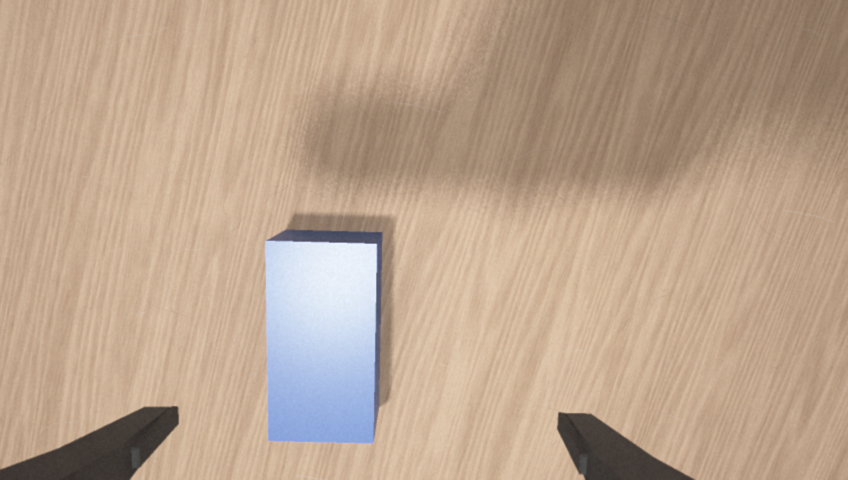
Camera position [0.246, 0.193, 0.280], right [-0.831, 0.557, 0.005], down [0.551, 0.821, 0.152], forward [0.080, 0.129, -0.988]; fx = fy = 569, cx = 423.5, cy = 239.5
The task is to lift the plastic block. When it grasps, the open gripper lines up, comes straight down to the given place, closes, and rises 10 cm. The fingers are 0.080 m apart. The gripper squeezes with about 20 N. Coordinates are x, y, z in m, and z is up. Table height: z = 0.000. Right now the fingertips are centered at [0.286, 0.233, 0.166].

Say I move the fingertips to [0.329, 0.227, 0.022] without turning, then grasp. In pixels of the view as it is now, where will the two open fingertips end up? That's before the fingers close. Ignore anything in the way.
[228, 311] and [400, 314]

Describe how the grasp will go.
It's held firmly, and lifts cleanly.
